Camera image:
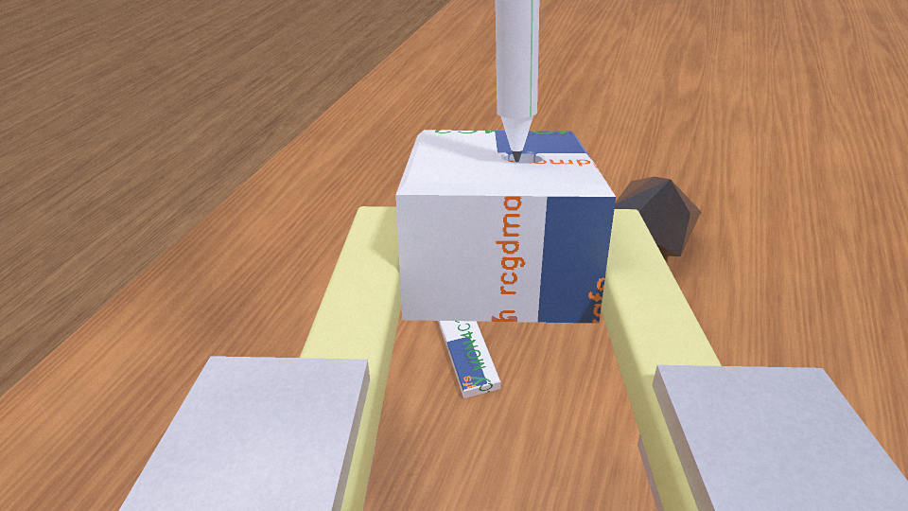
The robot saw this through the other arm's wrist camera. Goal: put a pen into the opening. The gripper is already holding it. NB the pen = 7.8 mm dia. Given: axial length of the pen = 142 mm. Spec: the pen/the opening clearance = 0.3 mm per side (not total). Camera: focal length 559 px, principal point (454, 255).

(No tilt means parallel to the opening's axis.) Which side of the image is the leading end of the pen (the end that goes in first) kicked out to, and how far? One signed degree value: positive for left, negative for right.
-3°
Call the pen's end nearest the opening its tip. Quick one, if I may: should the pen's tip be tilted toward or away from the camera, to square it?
Toward
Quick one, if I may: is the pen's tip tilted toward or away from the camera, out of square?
Away
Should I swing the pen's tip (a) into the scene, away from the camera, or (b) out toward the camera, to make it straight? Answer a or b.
b
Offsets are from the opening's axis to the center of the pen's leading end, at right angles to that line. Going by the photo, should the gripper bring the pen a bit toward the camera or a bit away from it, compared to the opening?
A bit away from the camera, 5.1 mm.
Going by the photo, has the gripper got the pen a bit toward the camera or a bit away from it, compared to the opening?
A bit toward the camera, 5.1 mm.
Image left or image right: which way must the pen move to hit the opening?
Image right
